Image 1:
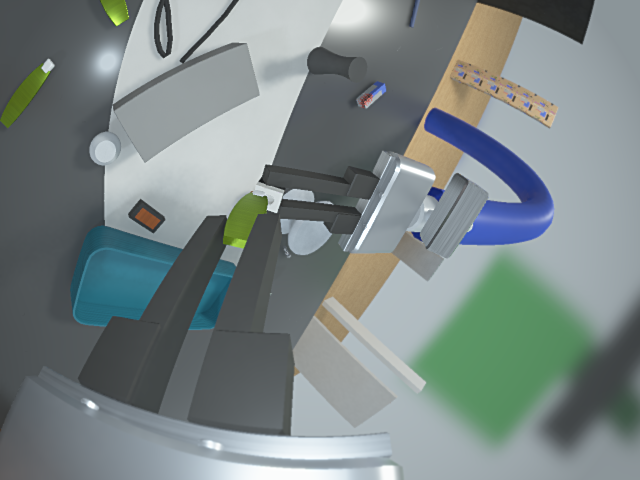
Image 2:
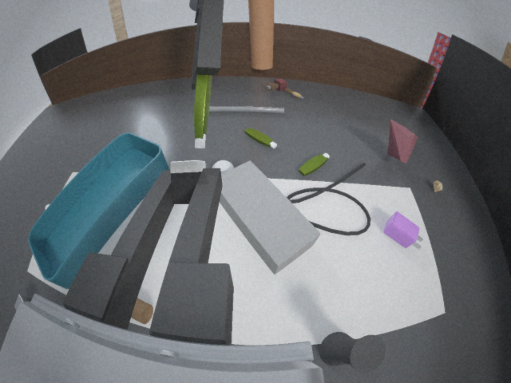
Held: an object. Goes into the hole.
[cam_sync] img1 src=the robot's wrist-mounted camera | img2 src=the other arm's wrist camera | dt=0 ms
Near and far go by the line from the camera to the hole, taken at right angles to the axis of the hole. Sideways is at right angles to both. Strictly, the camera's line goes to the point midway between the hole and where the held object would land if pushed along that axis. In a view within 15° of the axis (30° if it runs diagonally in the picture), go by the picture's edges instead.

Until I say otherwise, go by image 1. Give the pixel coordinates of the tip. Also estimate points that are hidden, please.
[259, 194]

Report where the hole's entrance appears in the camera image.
[266, 199]

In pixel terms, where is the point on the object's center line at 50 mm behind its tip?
[240, 230]

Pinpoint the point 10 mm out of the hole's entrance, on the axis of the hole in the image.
[263, 205]

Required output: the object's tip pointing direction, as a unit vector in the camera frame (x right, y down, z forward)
[-0.03, -0.50, 0.86]

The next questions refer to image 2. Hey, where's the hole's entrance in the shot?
[188, 161]

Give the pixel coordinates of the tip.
[200, 147]

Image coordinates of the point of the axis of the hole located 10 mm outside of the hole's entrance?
[188, 144]

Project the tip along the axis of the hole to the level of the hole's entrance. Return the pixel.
[200, 161]

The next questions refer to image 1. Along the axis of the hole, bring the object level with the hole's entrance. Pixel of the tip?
[262, 189]

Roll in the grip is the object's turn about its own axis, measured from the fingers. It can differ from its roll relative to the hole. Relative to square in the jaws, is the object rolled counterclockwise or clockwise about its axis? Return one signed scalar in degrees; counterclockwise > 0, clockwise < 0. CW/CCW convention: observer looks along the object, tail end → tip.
-16

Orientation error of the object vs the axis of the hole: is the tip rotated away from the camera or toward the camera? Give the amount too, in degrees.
Away, 4°

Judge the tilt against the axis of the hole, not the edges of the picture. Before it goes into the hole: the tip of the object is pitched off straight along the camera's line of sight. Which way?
Away from the lens

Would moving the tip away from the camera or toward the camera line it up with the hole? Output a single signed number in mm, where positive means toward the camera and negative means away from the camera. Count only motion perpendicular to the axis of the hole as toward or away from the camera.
-4.9

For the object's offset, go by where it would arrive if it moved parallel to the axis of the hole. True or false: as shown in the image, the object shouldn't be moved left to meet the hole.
True
